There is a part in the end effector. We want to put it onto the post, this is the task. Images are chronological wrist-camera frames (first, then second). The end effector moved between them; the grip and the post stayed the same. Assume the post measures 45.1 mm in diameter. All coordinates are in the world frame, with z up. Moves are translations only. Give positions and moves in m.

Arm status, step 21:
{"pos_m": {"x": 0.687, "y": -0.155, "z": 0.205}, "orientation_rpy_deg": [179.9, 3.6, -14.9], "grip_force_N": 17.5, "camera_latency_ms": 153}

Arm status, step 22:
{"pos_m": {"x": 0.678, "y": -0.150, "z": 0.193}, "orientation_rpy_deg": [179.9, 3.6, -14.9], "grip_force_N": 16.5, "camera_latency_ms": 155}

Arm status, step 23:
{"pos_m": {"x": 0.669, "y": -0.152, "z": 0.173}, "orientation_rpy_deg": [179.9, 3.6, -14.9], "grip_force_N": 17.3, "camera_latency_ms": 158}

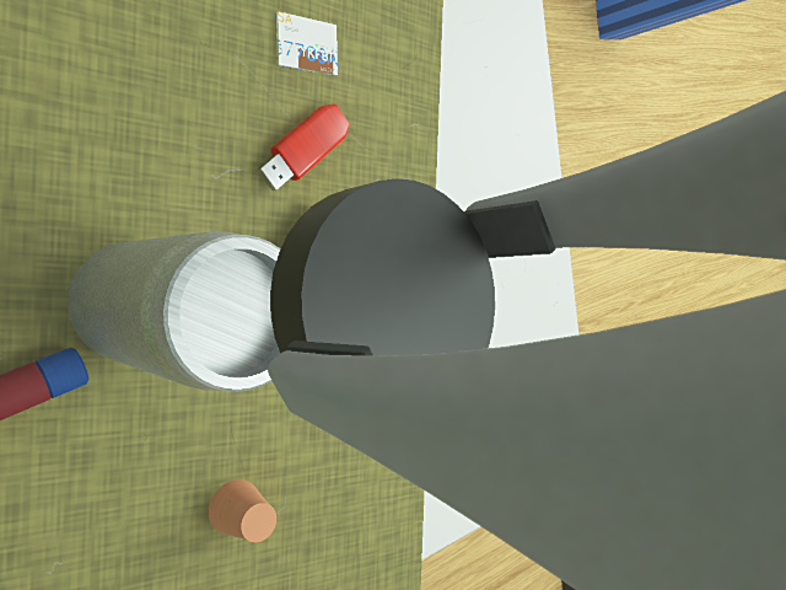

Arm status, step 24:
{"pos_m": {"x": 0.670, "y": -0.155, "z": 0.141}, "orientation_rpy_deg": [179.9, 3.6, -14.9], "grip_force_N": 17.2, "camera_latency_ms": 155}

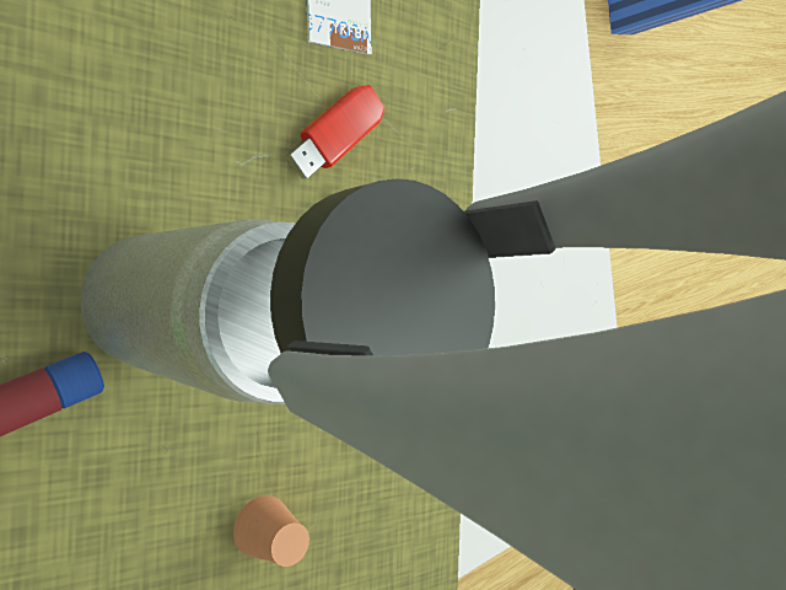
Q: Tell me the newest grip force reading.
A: 17.2 N

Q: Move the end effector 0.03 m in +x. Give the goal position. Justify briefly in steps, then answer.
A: Now at {"x": 0.670, "y": -0.155, "z": 0.141}
Move by {"x": 0.030, "y": 0.000, "z": 0.000}
x: 0.670 + 0.030 = 0.700
y: -0.155 + 0.000 = -0.155
z: 0.141 + 0.000 = 0.141
Answer: {"x": 0.700, "y": -0.155, "z": 0.141}

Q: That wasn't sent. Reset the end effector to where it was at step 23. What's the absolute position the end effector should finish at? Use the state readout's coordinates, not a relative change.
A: {"x": 0.669, "y": -0.152, "z": 0.173}
